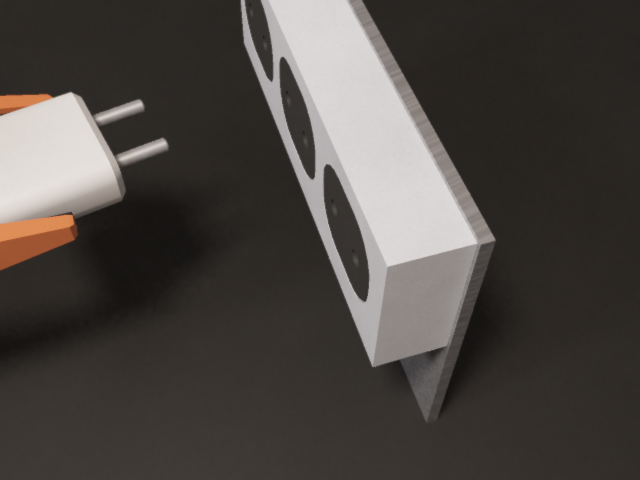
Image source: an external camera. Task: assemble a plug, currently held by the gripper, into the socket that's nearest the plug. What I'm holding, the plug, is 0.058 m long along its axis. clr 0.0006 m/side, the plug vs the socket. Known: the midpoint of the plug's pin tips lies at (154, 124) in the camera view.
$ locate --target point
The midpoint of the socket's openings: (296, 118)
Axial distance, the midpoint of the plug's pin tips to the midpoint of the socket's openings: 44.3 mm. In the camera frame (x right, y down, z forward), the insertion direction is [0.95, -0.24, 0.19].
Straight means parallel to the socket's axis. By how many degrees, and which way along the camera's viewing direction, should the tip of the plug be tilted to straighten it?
9° toward the camera

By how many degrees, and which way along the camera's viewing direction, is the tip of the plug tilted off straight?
9° away from the camera

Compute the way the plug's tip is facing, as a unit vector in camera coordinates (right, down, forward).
[0.87, -0.38, 0.31]

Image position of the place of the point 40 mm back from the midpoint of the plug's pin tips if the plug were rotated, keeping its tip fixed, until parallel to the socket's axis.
(21, 152)

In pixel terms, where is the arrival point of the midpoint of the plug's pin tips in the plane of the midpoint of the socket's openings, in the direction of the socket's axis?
(292, 95)
